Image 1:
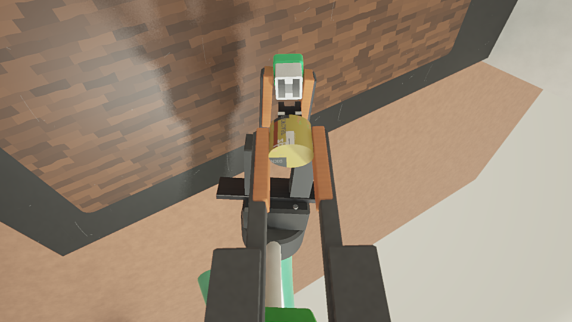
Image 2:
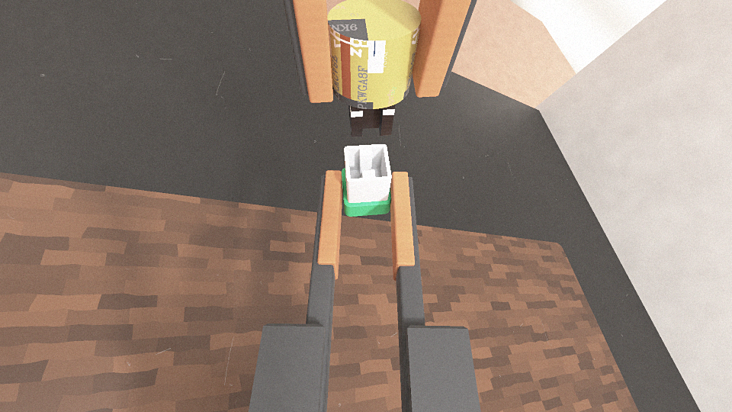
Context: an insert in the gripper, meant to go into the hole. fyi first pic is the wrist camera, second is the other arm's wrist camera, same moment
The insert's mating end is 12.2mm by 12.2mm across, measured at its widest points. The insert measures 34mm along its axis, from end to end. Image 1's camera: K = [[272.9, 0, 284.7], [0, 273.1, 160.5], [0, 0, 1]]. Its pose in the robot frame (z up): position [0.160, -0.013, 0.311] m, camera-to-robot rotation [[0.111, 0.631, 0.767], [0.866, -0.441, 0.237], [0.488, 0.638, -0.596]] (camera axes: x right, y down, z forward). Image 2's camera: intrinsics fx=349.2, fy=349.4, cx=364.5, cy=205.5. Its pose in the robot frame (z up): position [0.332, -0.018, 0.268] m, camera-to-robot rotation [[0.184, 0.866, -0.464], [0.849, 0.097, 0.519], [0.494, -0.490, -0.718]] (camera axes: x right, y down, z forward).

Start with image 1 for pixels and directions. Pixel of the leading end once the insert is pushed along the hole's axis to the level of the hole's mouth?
(288, 87)
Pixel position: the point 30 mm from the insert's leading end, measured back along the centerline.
(290, 149)
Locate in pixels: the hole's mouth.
(288, 88)
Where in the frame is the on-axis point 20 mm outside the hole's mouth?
(289, 109)
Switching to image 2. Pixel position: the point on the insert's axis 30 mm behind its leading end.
(373, 34)
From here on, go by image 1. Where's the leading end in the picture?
(289, 109)
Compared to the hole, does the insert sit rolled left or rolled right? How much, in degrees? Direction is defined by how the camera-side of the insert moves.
0°
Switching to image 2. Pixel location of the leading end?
(369, 121)
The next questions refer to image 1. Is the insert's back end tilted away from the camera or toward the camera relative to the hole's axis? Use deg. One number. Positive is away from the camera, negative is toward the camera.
0
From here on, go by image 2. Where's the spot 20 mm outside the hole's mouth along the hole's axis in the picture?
(369, 124)
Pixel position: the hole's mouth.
(367, 162)
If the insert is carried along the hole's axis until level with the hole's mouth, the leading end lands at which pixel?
(367, 161)
